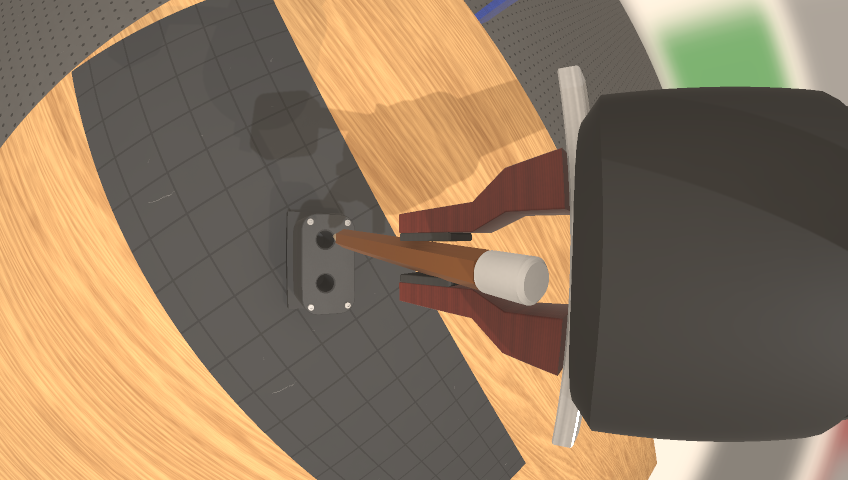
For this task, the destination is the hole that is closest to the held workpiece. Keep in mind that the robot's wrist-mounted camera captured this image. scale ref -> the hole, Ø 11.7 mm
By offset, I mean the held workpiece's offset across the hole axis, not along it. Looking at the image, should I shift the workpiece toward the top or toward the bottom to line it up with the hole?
Shift it toward the bottom of the image.

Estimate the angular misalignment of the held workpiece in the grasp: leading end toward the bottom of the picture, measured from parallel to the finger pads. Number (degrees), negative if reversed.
-4

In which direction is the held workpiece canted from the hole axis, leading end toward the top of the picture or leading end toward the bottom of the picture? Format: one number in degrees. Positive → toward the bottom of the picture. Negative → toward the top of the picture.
-4

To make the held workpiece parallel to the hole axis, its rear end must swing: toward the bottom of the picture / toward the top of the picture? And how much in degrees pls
4° up

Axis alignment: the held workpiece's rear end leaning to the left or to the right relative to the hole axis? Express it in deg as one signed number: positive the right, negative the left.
1

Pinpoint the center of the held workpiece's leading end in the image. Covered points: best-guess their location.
(333, 235)

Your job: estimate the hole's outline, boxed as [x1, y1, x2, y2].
[316, 230, 334, 248]

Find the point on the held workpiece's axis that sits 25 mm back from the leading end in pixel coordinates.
(345, 238)

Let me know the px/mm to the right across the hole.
1.5

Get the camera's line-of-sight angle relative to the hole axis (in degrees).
13

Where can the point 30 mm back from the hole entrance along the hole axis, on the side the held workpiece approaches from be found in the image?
(337, 239)

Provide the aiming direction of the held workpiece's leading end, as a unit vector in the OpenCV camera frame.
[-0.51, -0.07, 0.86]

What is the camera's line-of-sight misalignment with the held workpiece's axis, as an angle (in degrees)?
15

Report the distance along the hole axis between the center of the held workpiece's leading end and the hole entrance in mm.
Hard to tell from nearly end-on: about 17 to 39 mm. A side view would help.

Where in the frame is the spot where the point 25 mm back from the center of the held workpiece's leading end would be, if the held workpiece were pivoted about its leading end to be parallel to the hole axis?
(345, 235)

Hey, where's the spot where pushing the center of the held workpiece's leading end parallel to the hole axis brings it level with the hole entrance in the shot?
(325, 236)
